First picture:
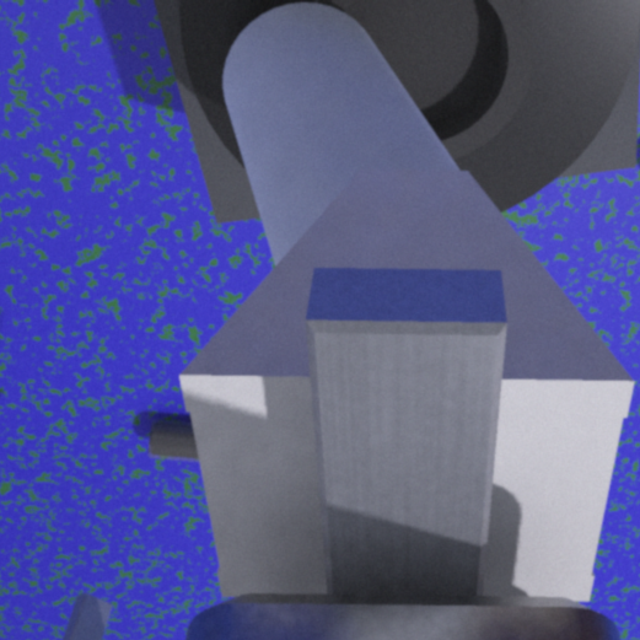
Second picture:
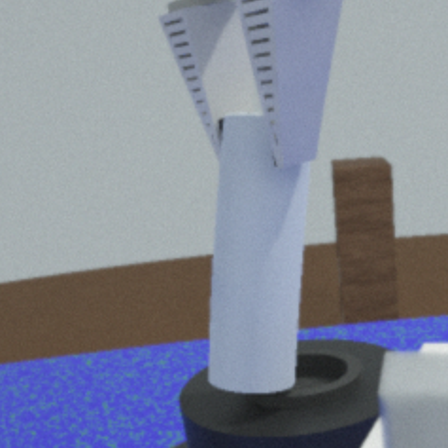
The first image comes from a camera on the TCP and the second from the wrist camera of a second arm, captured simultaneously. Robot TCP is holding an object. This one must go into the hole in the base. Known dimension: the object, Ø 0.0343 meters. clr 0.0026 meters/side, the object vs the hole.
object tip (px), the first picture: (303, 82)
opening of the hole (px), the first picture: (419, 63)
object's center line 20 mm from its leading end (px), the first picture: (322, 122)
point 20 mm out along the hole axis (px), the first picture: (428, 102)
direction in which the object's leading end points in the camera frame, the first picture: [-0.29, -0.59, 0.76]
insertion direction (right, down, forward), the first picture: [-0.09, -0.61, 0.78]
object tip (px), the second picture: (251, 380)
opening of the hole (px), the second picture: (301, 371)
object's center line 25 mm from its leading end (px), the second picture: (254, 317)
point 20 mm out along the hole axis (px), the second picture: (296, 325)
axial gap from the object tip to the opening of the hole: 0.005 m
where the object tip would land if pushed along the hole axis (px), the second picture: (253, 391)
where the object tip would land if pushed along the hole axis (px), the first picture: (304, 73)

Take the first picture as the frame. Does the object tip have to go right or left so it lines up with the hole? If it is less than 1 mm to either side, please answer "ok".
right

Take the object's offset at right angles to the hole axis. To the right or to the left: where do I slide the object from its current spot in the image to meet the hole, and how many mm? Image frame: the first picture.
To the right, 25 mm

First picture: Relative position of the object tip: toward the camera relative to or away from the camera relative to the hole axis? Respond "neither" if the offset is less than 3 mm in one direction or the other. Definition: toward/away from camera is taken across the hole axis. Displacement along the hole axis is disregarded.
neither

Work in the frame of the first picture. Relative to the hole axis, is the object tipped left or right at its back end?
right

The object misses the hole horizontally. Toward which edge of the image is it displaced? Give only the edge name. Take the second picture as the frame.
left

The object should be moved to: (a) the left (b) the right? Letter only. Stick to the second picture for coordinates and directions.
b
